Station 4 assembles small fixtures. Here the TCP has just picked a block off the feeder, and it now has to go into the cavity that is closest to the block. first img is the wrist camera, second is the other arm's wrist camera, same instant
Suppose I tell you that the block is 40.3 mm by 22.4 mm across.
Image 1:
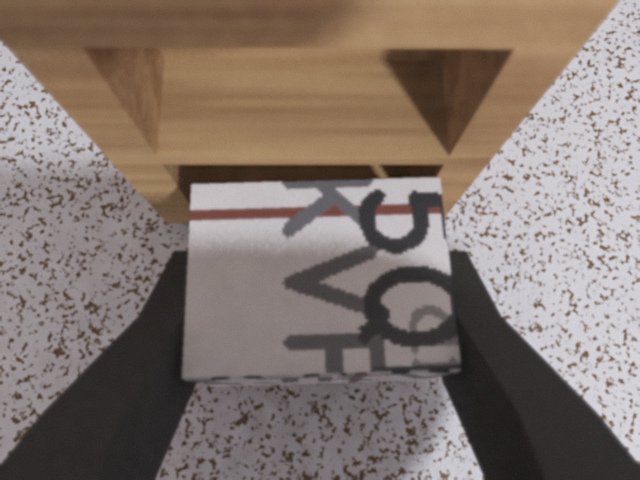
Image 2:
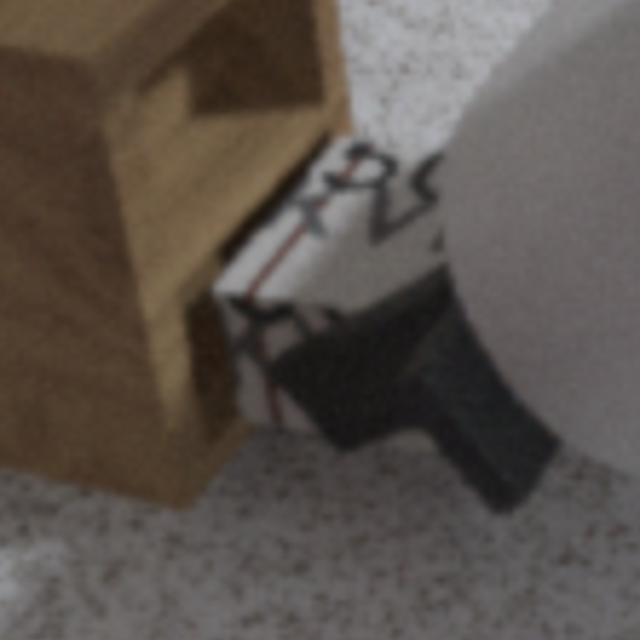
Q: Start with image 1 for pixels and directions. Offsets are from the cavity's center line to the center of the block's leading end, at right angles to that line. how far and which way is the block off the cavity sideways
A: 2.1 mm right
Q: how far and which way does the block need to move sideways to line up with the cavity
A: 2.1 mm left
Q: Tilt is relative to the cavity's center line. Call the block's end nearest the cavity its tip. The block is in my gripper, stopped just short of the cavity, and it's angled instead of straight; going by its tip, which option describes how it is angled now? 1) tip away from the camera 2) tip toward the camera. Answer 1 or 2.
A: 1
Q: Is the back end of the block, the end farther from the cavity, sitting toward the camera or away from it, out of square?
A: Toward the camera
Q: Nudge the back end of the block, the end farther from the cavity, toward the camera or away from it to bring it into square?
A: Away from it
